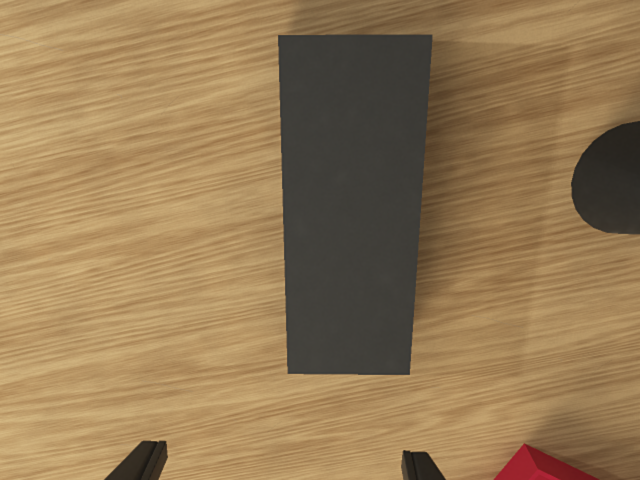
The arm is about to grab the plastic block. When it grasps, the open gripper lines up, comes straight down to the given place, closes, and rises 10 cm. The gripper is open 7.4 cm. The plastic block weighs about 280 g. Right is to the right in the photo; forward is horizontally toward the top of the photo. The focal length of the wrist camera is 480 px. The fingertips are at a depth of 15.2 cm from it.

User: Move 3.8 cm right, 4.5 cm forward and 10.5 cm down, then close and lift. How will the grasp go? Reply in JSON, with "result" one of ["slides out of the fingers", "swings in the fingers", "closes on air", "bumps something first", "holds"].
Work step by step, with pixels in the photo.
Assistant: Open fingertips: (302, 218) and (453, 224)
Their height above the table: 1.3 cm
Way in: a finger hits the plastic block at (295, 236).
Answer: {"result": "bumps something first"}

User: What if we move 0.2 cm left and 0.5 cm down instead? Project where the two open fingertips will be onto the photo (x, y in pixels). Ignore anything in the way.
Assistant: (166, 438) and (393, 447)

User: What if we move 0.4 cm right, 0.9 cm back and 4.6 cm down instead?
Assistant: (216, 383) and (395, 390)
